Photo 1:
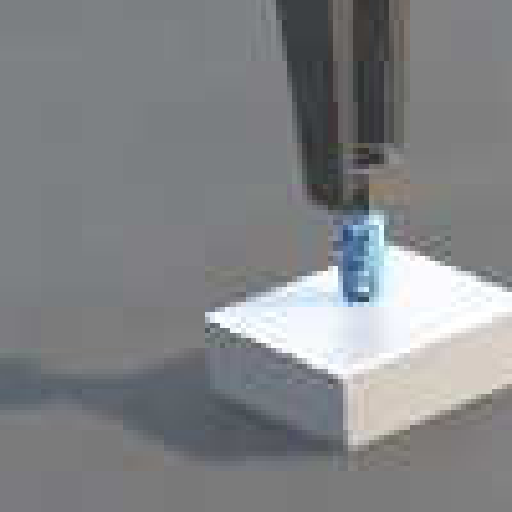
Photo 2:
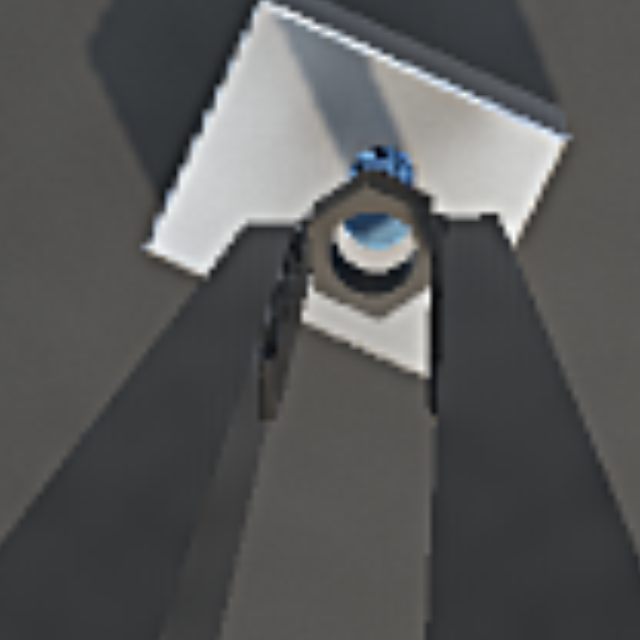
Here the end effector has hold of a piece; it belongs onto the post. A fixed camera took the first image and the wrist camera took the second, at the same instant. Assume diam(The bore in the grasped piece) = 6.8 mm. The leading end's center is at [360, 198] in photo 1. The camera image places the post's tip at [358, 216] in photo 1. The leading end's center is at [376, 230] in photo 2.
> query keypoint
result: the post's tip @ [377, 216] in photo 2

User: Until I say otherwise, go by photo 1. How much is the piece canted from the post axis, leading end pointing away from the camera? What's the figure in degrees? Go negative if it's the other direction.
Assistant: 0
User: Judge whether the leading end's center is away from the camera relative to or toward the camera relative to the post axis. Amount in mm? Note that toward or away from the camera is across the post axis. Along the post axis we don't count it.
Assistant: 0 mm
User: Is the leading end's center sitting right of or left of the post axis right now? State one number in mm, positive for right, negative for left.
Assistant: 0
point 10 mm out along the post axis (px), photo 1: [354, 138]
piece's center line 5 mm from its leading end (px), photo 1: [358, 159]
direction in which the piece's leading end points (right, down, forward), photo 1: [0.03, 0.90, 0.43]
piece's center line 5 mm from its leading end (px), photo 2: [372, 253]
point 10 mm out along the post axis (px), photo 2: [370, 261]
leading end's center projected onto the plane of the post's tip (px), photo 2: [377, 220]
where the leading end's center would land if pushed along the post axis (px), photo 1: [361, 216]
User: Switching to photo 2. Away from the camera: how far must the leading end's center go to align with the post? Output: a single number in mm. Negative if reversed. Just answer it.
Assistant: 0
